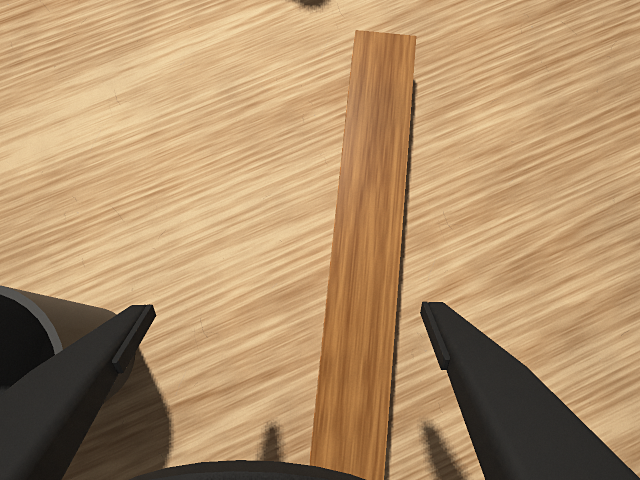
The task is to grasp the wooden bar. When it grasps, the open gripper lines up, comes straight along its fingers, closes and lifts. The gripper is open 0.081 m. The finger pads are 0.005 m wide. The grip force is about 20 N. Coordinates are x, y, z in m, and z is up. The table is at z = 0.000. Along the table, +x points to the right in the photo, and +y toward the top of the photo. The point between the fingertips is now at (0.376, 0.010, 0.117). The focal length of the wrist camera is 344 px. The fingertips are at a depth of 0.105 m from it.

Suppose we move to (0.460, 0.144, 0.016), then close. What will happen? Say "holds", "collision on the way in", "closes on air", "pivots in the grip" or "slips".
collision on the way in

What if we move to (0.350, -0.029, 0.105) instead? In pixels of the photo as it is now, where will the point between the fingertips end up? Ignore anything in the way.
(207, 428)
